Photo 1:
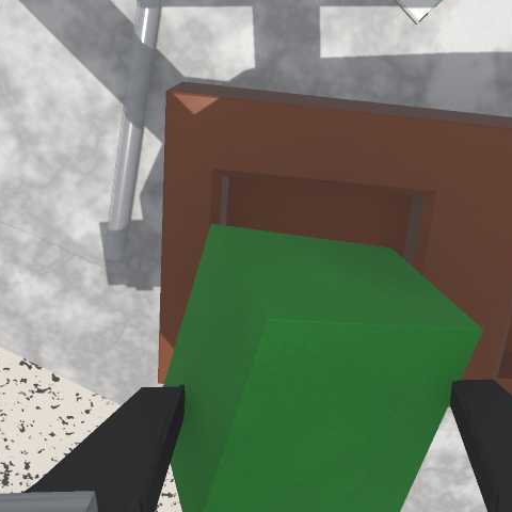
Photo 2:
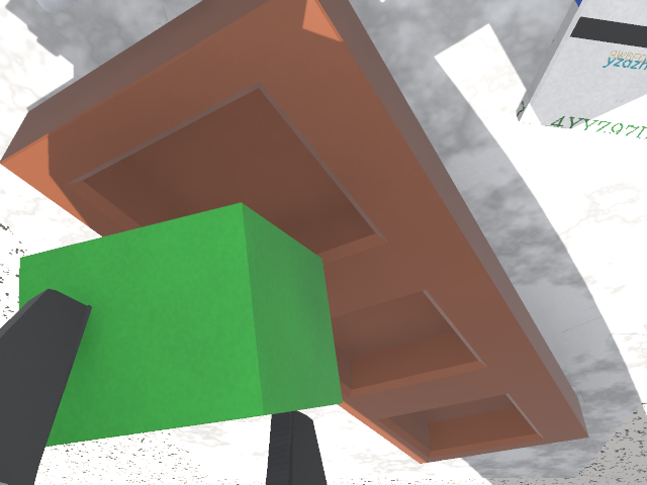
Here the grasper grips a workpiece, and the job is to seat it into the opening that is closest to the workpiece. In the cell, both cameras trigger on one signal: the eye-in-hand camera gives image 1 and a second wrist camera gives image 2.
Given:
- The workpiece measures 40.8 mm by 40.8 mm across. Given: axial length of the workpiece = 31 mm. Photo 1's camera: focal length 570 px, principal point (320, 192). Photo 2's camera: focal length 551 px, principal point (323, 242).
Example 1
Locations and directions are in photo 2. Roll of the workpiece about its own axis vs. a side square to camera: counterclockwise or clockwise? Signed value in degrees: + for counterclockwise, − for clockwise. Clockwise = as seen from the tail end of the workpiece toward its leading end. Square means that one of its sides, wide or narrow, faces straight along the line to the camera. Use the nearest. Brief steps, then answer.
Across its leading end, its midline runs from (100, 278) to (289, 235)
Square to the camera, that would run from (76, 266) to (294, 249)
So it's rolled about 29° counterclockwise
Final answer: 29
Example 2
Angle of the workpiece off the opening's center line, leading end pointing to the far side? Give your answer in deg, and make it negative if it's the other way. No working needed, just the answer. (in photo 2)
-20
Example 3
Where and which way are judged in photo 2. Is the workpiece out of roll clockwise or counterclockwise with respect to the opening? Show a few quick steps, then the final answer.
Across its leading end, its midline runs from (100, 278) to (289, 235)
Matched to the opening, that would run from (116, 281) to (278, 229)
So it's rolled about 12° clockwise
Final answer: clockwise
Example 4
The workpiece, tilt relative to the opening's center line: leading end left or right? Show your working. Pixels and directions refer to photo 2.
Leading end at (190, 257)
30 mm back along its center line: (202, 419)
If it were straight, that would be at (158, 407)
The difference has a component of 45.9 px right
At about 6.08 px/mm, that's 45.9 / 6.08 = 7.5 mm
Its tail end leans asin(7.5 / 30) = 14° that way, so its leading end points left
Final answer: left
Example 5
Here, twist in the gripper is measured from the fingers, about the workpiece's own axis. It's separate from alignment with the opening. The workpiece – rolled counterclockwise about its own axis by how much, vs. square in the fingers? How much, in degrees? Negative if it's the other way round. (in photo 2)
-21
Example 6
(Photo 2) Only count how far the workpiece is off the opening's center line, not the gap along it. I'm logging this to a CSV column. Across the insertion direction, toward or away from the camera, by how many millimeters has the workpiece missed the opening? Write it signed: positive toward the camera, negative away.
2.9
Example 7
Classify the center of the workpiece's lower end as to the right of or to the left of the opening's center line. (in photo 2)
left
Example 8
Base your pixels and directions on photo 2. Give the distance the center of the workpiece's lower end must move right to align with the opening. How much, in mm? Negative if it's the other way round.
7.1
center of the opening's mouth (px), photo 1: (313, 281)
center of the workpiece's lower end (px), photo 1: (278, 324)
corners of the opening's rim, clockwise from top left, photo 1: (221, 178), (426, 199), (396, 373), (210, 357)
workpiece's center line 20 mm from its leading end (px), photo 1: (318, 388)
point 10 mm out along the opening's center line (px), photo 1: (314, 303)
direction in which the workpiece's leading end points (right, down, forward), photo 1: [-0.41, -0.38, 0.83]
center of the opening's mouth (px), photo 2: (234, 214)
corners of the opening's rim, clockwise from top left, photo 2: (79, 187), (257, 94), (376, 240), (219, 294)
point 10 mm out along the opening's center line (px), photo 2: (228, 251)
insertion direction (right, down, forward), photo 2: [0.02, -0.78, 0.63]
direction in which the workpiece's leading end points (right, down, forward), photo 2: [-0.14, -0.95, 0.28]
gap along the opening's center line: 15.4 mm
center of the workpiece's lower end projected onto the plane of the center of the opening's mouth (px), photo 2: (203, 199)
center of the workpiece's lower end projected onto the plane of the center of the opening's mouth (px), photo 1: (282, 289)
